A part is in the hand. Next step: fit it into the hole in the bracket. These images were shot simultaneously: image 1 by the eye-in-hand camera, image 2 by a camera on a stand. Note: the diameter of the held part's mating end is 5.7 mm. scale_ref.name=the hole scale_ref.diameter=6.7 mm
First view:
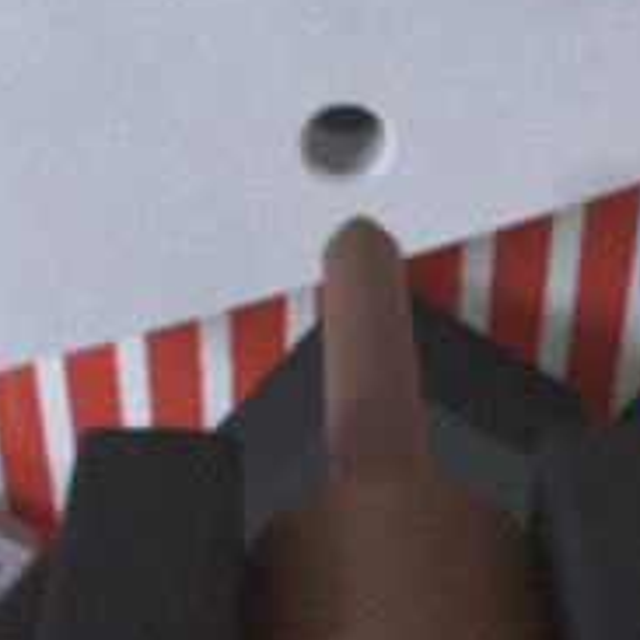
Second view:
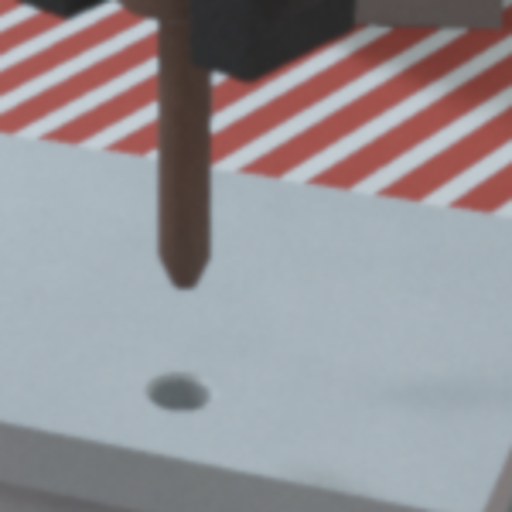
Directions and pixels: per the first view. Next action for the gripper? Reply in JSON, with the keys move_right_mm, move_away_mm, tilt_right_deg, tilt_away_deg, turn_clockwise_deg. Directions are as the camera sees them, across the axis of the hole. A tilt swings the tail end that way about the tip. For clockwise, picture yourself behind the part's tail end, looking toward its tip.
{"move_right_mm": -0.5, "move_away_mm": 0.1, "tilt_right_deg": 0, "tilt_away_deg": 0, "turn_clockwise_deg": 0}
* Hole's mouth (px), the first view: [347, 144]
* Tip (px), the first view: [359, 233]
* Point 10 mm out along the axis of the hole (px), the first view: [351, 207]
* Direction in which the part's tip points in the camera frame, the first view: [0.00, -0.40, 0.92]
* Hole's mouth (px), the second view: [181, 391]
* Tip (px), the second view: [184, 283]
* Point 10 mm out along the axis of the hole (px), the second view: [180, 313]
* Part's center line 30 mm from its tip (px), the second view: [185, 28]
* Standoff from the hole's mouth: 13.8 mm
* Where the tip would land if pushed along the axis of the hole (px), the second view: [185, 392]
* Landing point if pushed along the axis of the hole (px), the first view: [352, 142]
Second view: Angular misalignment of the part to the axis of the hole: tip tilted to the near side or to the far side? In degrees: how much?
0°
